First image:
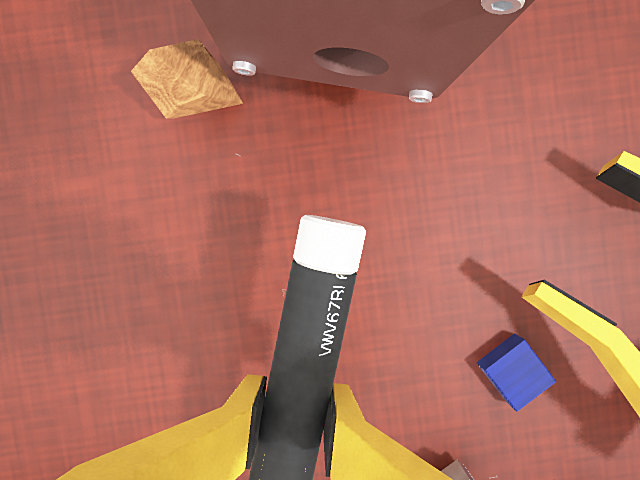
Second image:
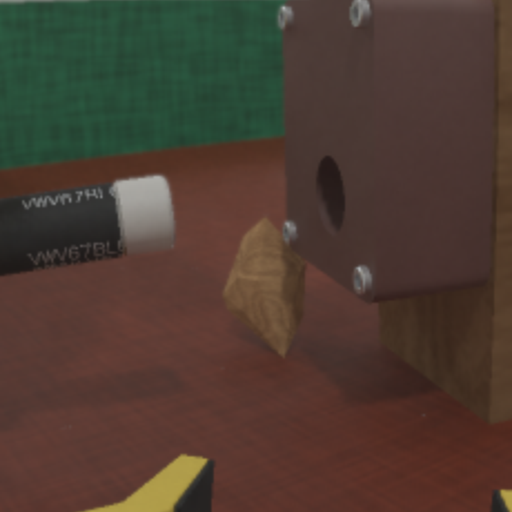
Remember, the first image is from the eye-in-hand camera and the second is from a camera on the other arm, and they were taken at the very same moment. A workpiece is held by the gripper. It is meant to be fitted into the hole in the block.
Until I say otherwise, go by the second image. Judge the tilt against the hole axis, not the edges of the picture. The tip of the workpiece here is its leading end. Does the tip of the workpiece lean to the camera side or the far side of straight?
It leans to the camera side, by 4°.
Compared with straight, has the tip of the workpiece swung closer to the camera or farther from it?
closer
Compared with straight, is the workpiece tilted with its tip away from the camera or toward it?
It's tilted with its tip toward the camera.
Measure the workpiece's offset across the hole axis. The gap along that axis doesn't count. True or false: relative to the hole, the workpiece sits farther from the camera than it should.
False
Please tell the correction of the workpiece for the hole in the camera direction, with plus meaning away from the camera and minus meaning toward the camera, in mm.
+2.0 mm
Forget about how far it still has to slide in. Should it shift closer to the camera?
No
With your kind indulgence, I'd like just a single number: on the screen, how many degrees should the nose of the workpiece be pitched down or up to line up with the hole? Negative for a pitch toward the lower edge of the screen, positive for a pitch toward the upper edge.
-3°
